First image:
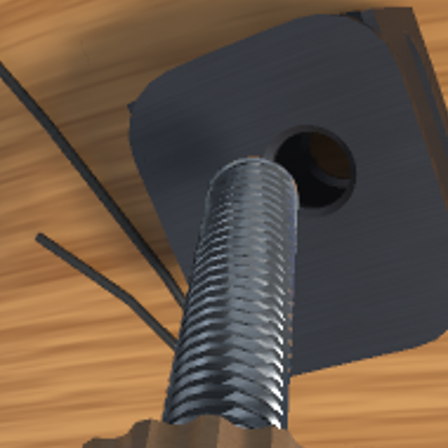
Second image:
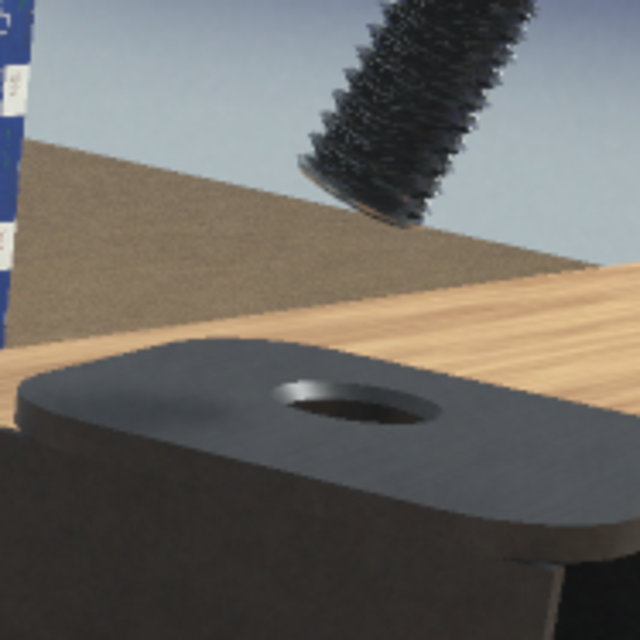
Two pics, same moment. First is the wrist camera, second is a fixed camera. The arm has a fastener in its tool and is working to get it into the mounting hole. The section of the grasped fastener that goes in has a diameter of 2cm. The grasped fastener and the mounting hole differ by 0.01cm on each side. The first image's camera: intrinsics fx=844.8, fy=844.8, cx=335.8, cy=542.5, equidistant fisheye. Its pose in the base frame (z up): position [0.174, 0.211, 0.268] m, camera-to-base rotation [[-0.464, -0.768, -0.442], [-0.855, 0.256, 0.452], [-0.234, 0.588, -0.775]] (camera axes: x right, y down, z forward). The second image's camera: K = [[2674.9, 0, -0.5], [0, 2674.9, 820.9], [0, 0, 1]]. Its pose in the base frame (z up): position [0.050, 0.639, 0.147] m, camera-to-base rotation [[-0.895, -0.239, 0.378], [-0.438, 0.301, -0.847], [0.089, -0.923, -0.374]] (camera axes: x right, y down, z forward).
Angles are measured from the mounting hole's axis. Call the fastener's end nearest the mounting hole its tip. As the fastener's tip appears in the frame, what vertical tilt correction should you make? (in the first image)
Tip tilted down

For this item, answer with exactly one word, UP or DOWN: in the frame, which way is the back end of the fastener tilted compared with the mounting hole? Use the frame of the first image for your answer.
DOWN

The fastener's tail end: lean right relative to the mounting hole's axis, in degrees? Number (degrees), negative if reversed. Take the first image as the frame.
13

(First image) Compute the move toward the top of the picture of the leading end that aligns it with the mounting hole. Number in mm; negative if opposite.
-0.9
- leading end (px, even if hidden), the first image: (253, 194)
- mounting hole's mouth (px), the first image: (308, 172)
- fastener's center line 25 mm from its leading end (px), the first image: (245, 256)
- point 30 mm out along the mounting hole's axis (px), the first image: (271, 200)
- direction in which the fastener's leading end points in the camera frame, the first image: [-0.01, -0.80, 0.60]
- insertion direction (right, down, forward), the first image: [0.23, -0.59, 0.77]
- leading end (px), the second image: (357, 196)
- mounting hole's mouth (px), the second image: (357, 402)
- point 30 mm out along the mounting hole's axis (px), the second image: (388, 186)
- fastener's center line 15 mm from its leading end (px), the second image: (412, 96)
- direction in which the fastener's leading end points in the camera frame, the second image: [-0.43, 0.80, 0.42]
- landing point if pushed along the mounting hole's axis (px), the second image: (329, 402)
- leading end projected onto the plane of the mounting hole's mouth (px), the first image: (290, 168)
